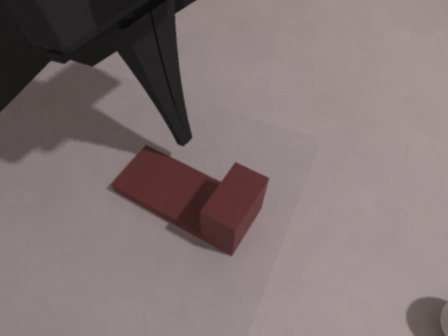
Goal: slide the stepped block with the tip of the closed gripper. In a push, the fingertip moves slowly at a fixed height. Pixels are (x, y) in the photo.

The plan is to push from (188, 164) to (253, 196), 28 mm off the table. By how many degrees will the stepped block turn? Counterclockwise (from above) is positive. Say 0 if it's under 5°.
-18
